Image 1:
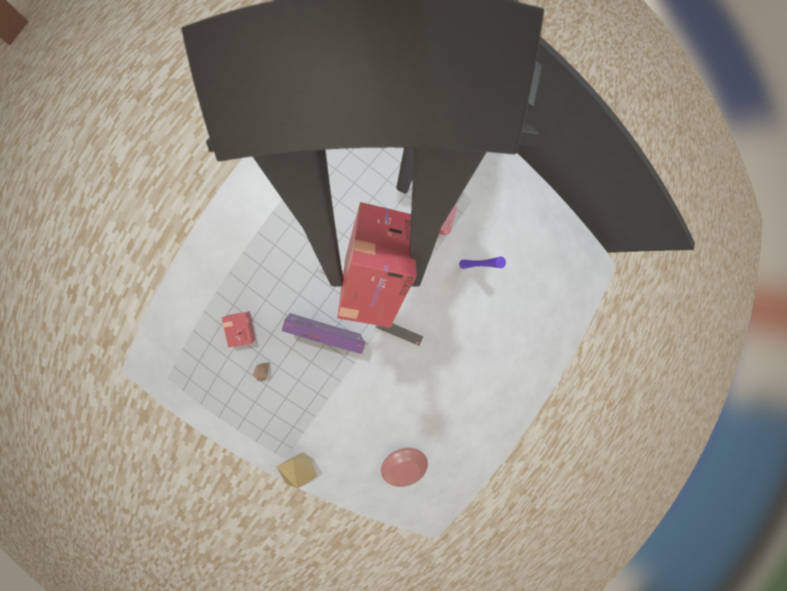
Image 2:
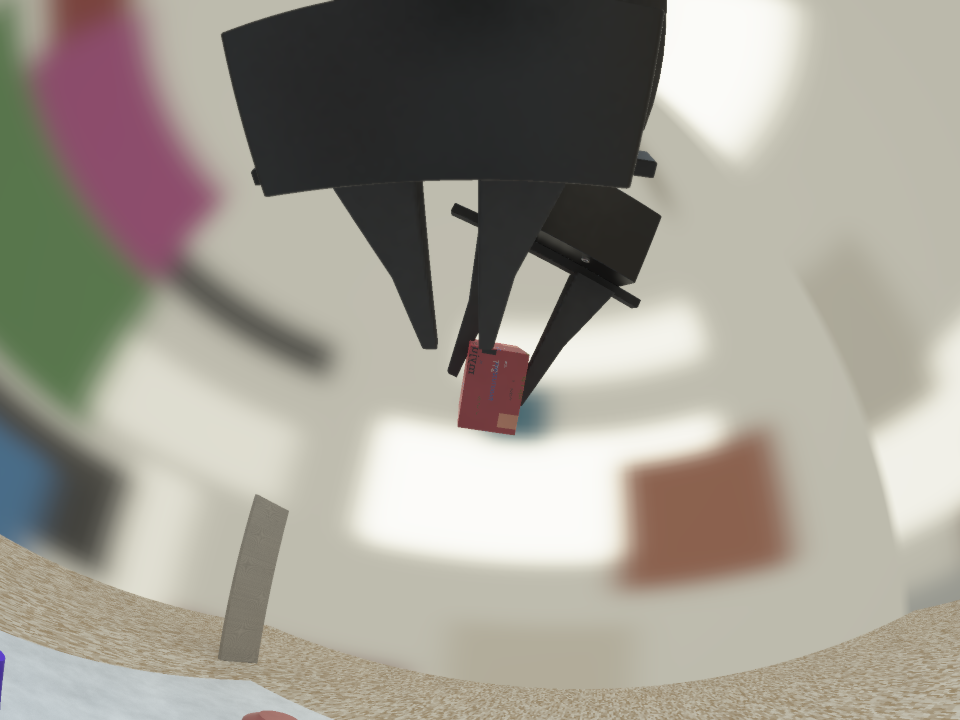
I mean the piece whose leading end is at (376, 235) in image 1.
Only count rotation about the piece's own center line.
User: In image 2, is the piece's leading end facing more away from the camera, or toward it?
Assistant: toward

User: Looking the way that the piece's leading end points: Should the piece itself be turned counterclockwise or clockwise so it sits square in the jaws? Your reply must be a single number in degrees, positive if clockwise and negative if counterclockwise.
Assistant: -17
